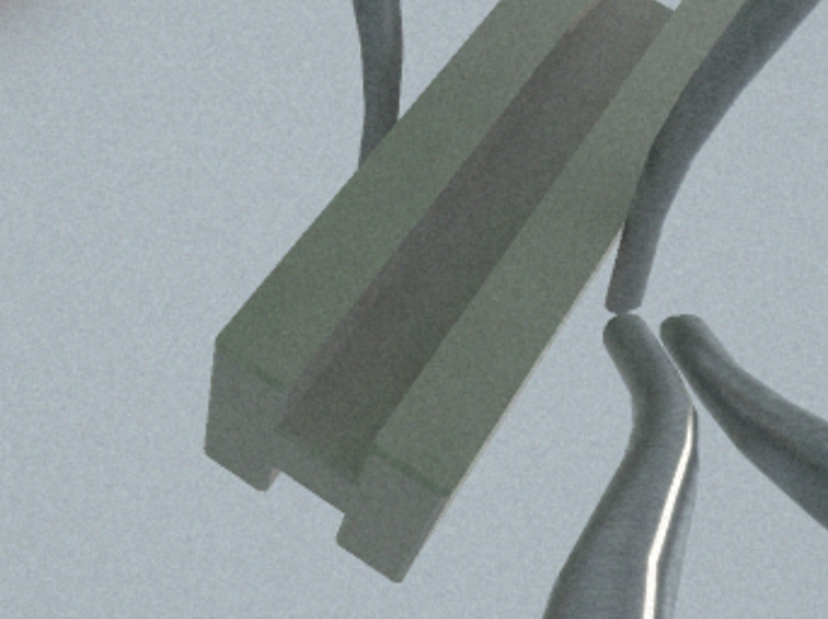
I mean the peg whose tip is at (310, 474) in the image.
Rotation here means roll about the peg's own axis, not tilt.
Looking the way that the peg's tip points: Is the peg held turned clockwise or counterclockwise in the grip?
Counterclockwise
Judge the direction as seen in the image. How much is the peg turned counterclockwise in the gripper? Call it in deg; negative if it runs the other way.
-17
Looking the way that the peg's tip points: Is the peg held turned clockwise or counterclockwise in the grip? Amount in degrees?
Counterclockwise, 17 degrees
